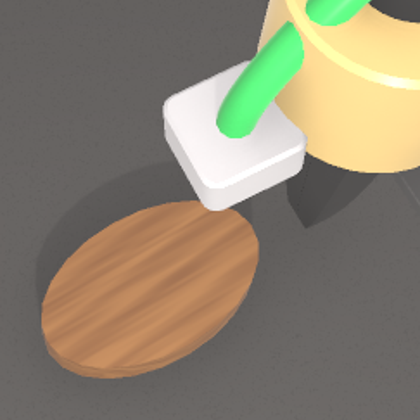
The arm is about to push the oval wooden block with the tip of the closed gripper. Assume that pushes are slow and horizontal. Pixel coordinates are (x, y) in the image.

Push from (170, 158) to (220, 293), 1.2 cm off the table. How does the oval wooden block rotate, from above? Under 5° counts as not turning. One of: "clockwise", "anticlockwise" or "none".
clockwise
